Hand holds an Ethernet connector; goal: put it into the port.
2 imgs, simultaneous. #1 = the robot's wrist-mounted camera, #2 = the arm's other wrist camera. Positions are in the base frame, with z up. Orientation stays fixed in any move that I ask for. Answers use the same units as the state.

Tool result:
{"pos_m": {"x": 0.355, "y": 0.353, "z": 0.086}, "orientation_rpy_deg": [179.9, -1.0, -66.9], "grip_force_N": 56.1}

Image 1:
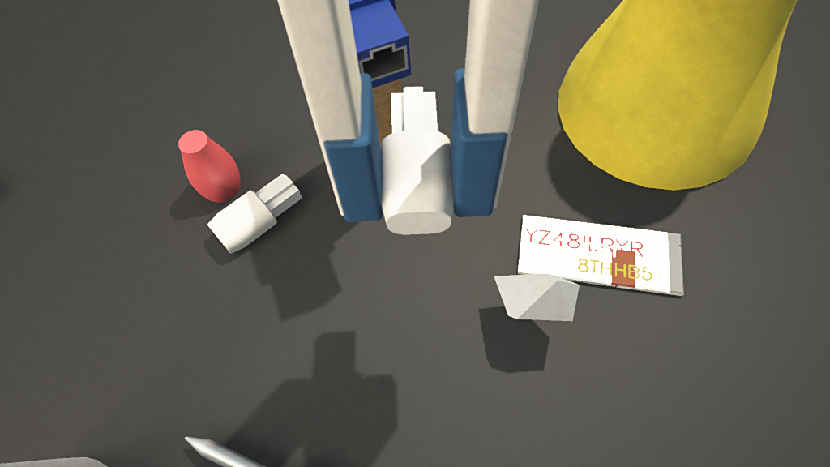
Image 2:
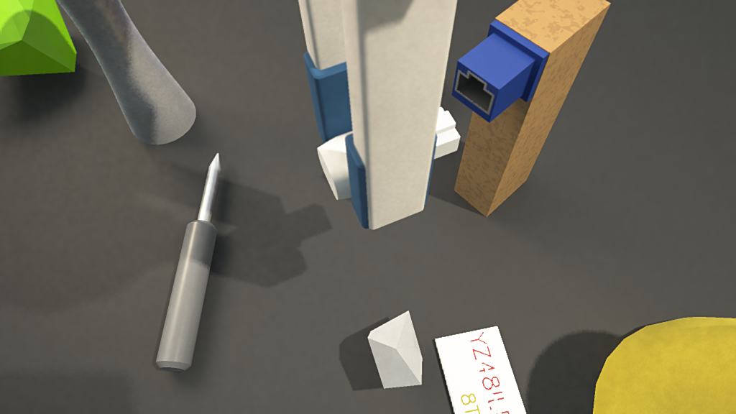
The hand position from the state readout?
{"x": 0.355, "y": 0.353, "z": 0.086}
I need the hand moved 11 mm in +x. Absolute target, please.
{"x": 0.366, "y": 0.353, "z": 0.086}
